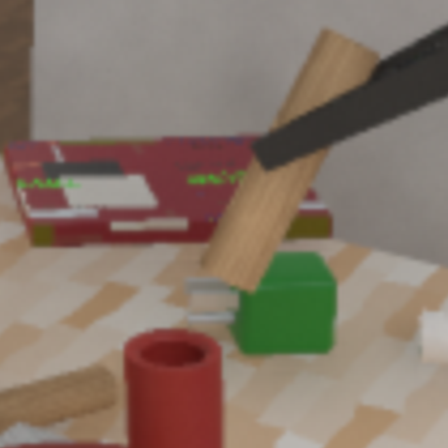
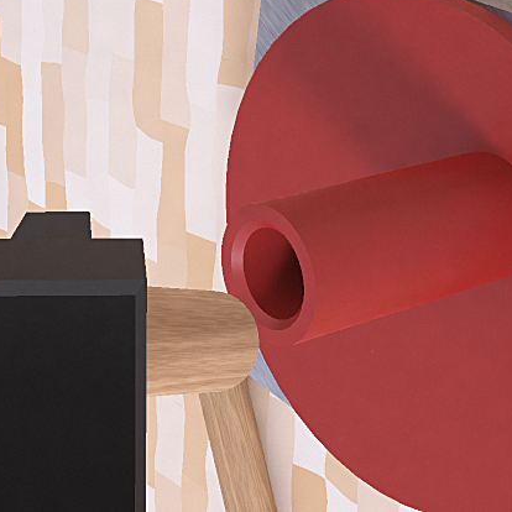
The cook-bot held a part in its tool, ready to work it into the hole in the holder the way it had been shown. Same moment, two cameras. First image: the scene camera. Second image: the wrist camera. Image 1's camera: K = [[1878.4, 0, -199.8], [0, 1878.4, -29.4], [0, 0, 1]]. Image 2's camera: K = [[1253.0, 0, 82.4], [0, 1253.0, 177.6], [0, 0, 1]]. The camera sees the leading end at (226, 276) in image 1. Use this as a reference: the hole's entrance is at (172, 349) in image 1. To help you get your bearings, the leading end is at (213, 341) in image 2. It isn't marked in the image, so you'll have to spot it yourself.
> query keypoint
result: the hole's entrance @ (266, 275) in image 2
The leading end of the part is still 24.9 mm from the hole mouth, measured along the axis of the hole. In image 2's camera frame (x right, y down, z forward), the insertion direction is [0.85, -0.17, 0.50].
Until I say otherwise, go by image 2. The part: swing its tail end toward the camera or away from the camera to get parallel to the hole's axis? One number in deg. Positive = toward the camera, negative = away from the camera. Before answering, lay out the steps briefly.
If it were straight, the part would be seen about 56° from end-on
It's seen about 27° from end-on
Its tail end leans 56 - 27 = 29° toward the camera, so its leading end points away from the camera
So: -29

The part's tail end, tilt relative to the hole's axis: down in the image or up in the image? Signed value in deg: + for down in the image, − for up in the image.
-8

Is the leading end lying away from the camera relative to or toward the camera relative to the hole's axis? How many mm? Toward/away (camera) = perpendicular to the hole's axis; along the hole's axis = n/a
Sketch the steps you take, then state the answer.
Image 2: leading end at (213, 341), hole at (266, 275)
Image 1: leading end at (226, 276), hole at (172, 349)
Let g be the gap along the axis, d the offset away from image 2's camera, and s the offset downward in image 2
s ≈ 8.3 mm
In image 2 it looks 11.2 mm out along the axis: 0.8 g + 0.6 d - 0.01 s = 11.2
In image 1 it looks 14.8 mm across the axis (right is positive): -1.0 d + 0.08 s = 14.8
Solving: g = 24.7 mm, d = -14.1 mm
So: Toward, 14.1 mm

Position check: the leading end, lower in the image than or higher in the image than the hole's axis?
Lower
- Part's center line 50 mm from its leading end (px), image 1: (314, 111)
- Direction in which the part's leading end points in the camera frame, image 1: [-0.43, 0.89, 0.13]
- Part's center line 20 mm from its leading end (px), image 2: (152, 341)
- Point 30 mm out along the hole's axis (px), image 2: (130, 312)
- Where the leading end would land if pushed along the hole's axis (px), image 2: (328, 306)
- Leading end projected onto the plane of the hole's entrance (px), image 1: (228, 361)

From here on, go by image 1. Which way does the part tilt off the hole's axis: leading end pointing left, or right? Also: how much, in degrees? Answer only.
Left, 28 deg

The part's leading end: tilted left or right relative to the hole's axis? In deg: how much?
Left, 28 deg
